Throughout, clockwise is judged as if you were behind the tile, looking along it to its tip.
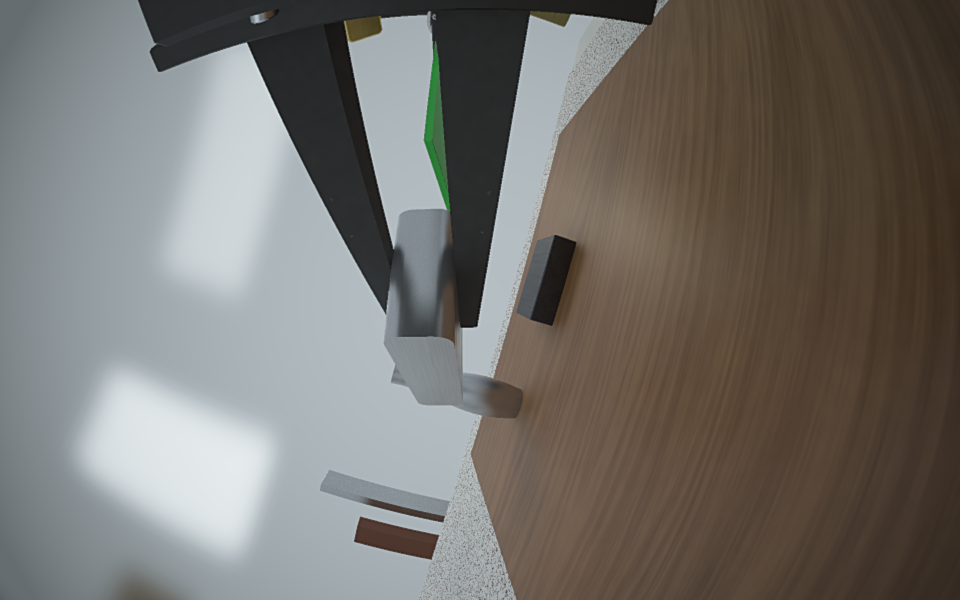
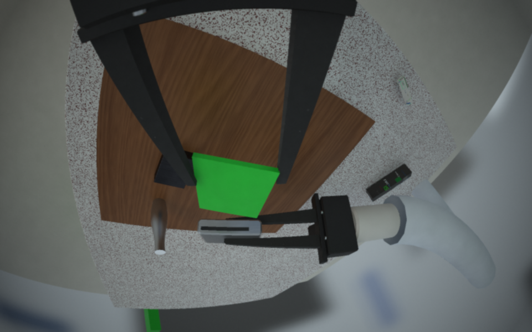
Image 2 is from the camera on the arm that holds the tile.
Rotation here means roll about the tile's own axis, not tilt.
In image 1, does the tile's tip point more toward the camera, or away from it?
Toward
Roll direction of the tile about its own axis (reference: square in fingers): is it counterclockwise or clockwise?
Clockwise
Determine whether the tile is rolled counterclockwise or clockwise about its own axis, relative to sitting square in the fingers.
Clockwise
